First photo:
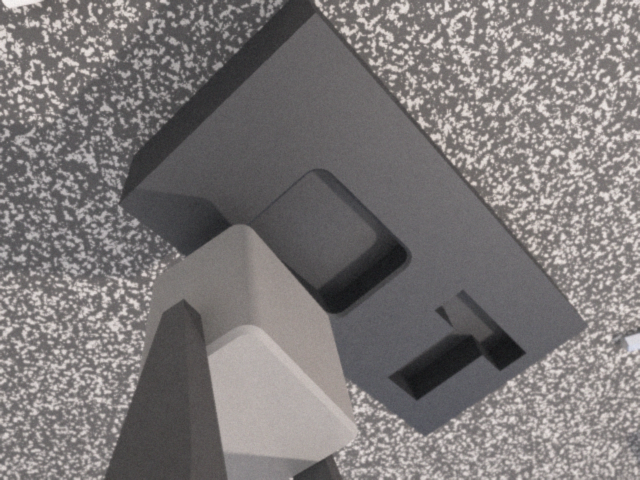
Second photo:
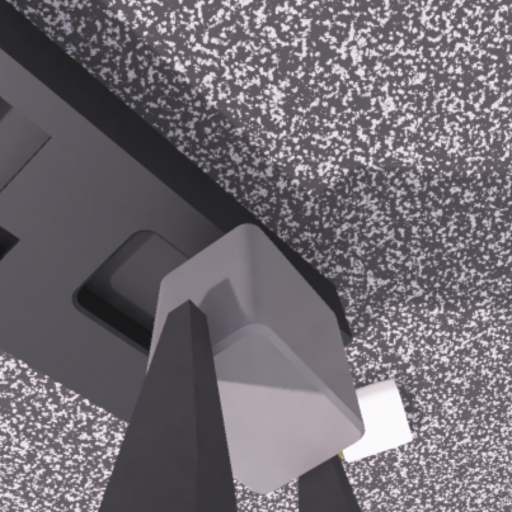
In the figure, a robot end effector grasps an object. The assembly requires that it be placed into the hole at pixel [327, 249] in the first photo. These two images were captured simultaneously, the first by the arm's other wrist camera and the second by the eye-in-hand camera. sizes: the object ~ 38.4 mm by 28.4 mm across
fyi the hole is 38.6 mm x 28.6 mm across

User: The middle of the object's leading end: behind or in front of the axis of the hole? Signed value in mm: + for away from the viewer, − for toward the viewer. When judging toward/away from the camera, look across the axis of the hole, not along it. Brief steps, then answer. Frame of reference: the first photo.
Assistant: The first photo: leading end at (244, 301), hole at (327, 249)
The second photo: leading end at (251, 300), hole at (166, 308)
Let g be the gap along the axis, d the offset away from the first photo's camera, and s the offset to the right in the first photo
s ≈ -22.7 mm
In the first photo it looks 7.3 mm out along the axis: 0.55 g + 0.83 d + 0.11 s = 7.3
In the second photo it looks -3.7 mm out along the axis: 0.55 g - 0.79 d + 0.26 s = -3.7
Solving: g = 10.7 mm, d = 4.7 mm
So: 4.7
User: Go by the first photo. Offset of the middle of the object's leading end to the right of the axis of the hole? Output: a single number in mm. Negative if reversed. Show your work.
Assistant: Leading end at (244, 301), hole at (327, 249)
Gap along the axis ≈ 10.7 mm
Pushed straight in, it lands at (243, 277)
Its miss has a component of 87.0 px to the left
Scale that way ≈ 3.84 px/mm
Offset = 87.0 / 3.84 = 22.7 mm
So: -22.7
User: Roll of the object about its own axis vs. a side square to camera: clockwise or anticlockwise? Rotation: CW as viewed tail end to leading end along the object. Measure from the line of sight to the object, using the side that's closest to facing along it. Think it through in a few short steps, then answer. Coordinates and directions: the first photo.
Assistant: Across its leading end, its midline runs from (203, 328) to (287, 273)
Square to the camera, that would run from (191, 305) to (296, 297)
So it's rolled about 34° anticlockwise
So: anticlockwise
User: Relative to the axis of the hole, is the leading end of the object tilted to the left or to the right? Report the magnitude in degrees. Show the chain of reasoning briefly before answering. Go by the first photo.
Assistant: Leading end at (244, 301)
30 mm back along its center line: (250, 386)
If it were straight, that would be at (248, 390)
The difference has a component of 2.6 px to the right
At about 4.9 px/mm, that's 2.6 / 4.9 = 0.5 mm
Its tail end leans asin(0.5 / 30) = 1° that way, so its leading end points to the left
So: left, 1 degree
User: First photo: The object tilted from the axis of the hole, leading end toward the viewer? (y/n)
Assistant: no
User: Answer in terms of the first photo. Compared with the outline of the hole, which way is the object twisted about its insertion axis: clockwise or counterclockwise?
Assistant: It's twisted clockwise.
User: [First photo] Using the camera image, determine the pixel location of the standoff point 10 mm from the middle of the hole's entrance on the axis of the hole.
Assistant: (333, 271)
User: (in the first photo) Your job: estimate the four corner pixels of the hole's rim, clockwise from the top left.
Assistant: (234, 240), (318, 166), (414, 258), (334, 320)
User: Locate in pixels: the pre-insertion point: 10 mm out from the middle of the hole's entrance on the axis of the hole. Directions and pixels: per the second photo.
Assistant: (163, 330)
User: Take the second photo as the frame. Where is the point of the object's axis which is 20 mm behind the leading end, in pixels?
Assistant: (255, 353)
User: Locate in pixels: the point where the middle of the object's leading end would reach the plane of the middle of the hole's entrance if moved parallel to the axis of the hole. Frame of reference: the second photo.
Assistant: (249, 278)
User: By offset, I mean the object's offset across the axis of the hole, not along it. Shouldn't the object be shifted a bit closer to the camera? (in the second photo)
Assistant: No
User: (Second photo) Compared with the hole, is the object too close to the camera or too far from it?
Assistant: Too close
